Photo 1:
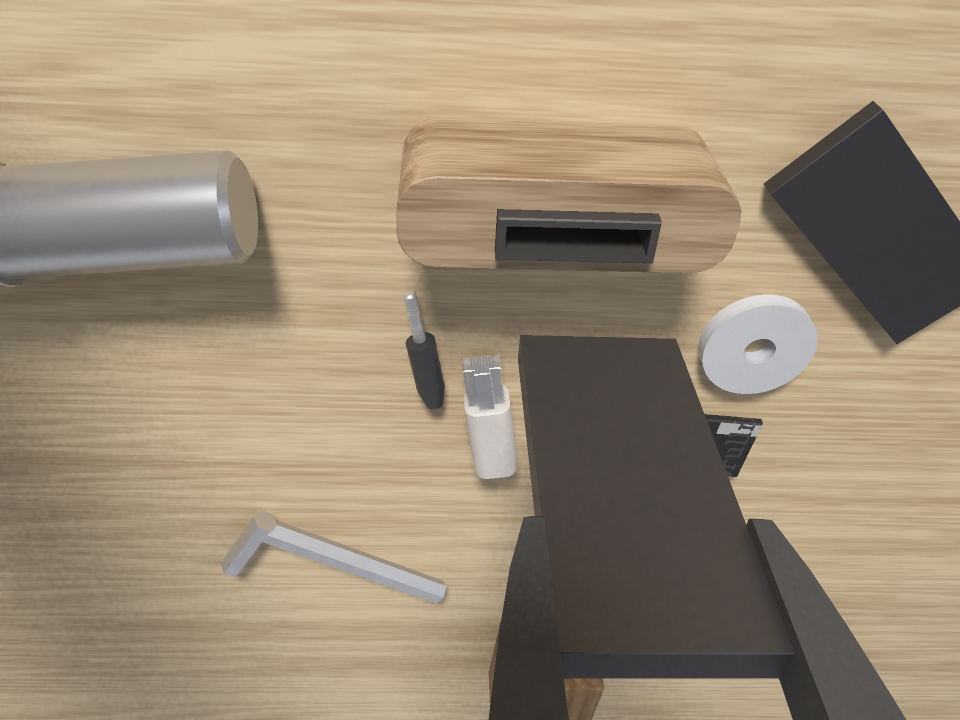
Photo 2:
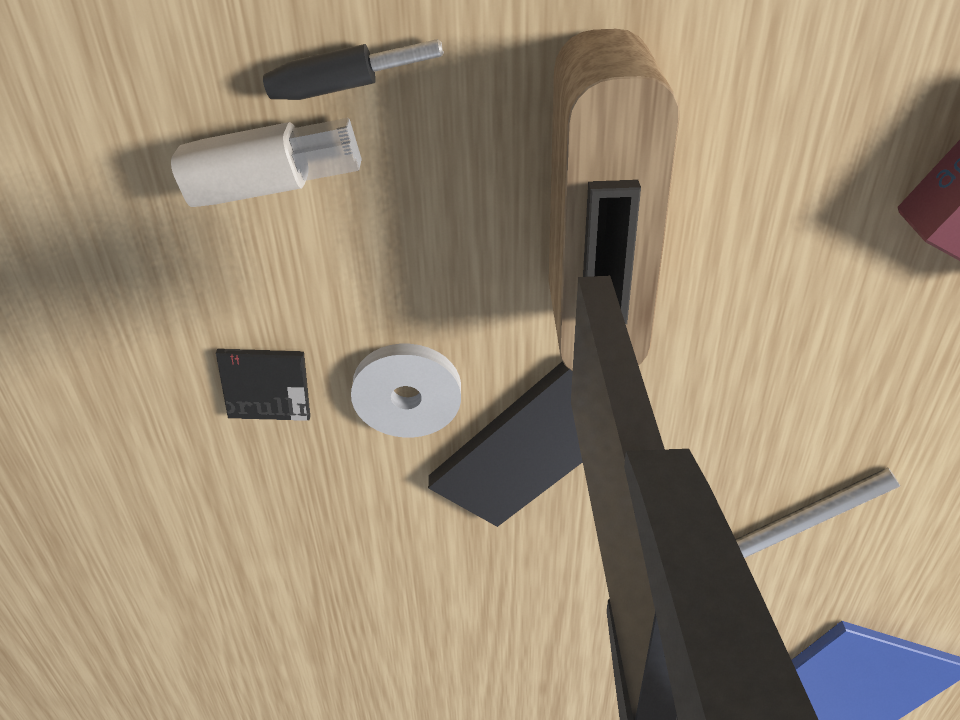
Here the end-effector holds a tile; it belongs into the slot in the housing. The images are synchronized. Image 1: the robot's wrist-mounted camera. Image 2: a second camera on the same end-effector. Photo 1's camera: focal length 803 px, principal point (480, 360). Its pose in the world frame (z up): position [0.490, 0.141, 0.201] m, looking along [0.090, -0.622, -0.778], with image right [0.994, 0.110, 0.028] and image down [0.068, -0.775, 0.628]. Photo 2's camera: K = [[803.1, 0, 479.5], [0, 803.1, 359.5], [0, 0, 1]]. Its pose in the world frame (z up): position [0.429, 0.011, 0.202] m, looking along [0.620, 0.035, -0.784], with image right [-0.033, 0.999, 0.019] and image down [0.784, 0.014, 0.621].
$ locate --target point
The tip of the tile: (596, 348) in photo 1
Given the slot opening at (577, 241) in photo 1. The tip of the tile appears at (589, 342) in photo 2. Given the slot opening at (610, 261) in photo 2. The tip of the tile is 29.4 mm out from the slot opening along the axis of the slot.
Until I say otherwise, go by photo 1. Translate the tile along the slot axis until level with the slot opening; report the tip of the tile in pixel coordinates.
(579, 273)

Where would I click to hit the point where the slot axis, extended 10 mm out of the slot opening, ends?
(583, 264)

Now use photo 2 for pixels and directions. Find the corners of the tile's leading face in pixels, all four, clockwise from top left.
(577, 276), (610, 275), (599, 400), (570, 401)

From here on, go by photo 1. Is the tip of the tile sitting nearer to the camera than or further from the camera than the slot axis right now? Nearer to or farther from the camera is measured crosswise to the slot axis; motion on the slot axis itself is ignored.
further

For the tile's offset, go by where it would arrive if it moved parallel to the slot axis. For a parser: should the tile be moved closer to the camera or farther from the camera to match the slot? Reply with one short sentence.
It should be moved closer to the camera.

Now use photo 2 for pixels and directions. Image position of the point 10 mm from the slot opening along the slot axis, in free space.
(616, 284)

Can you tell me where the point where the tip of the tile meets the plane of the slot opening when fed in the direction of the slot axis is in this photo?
(573, 268)

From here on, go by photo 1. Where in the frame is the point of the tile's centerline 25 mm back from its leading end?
(615, 428)

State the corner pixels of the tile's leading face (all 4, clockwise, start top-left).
(520, 334), (675, 338), (669, 362), (517, 358)

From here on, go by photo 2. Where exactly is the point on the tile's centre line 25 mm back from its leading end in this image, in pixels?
(609, 422)

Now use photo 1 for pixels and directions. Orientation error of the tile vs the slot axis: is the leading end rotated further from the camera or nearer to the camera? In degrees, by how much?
1° further

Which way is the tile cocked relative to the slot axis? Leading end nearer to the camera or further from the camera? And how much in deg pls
1° further
